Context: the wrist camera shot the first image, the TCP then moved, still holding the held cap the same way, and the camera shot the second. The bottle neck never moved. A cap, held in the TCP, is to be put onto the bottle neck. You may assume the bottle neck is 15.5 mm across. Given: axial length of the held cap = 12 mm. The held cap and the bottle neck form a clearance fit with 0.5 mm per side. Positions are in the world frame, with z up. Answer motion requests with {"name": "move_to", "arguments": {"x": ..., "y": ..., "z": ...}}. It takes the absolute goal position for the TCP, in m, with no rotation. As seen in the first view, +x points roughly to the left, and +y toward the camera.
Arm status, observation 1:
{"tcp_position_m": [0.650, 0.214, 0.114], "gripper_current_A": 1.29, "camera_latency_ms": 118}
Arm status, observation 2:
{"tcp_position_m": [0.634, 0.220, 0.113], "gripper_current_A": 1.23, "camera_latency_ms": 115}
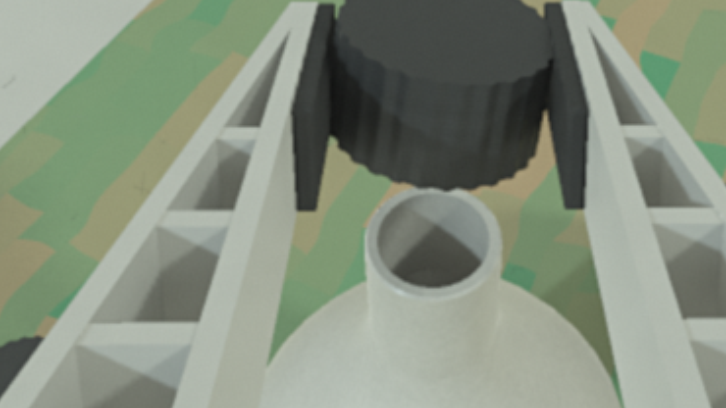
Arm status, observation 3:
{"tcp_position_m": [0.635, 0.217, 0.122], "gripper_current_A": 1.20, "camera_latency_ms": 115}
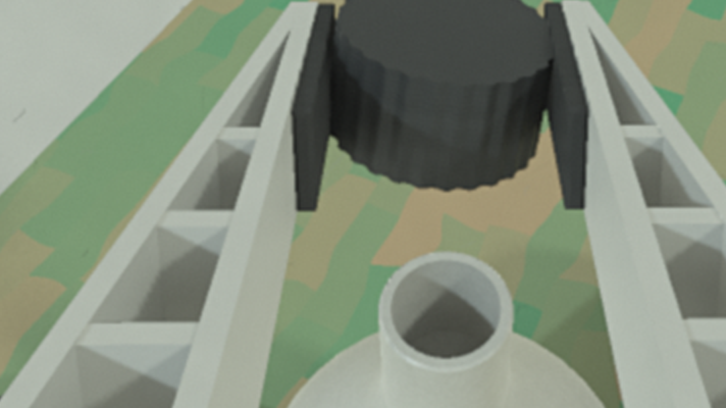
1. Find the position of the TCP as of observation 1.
[0.650, 0.214, 0.114]
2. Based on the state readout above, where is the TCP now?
[0.635, 0.217, 0.122]
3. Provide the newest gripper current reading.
1.20 A
